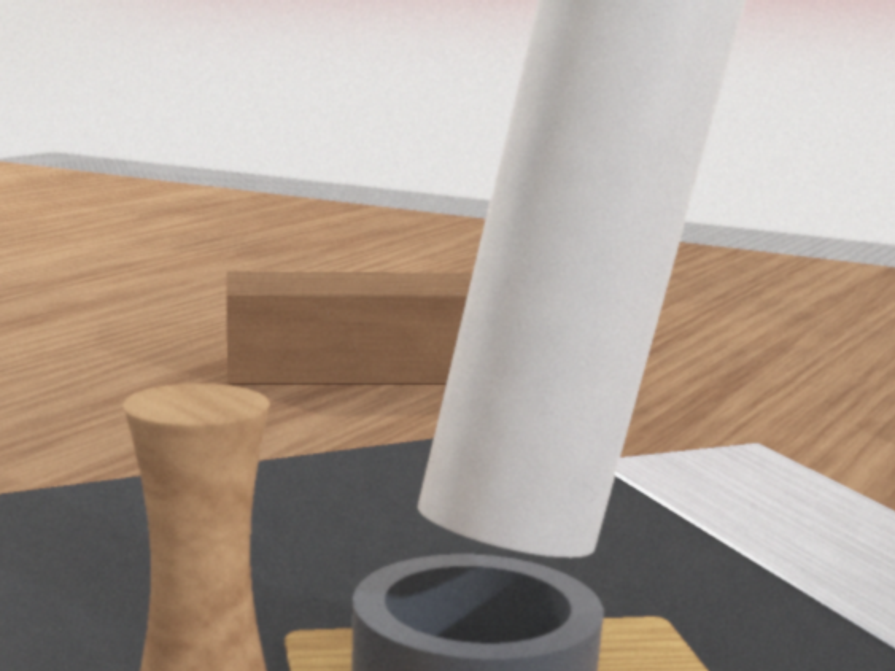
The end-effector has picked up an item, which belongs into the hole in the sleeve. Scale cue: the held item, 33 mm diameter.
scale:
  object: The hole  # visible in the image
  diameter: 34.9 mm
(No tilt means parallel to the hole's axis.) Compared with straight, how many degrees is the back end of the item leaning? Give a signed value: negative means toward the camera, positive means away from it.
+8°
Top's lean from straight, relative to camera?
8° away from the camera.
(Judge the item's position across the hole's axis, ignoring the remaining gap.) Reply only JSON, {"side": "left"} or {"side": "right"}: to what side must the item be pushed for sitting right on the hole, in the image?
{"side": "left"}
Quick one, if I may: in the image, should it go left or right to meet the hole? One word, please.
left
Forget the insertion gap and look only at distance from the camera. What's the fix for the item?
Move it toward the camera.
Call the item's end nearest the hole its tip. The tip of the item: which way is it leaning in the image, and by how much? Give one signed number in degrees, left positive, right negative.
10°
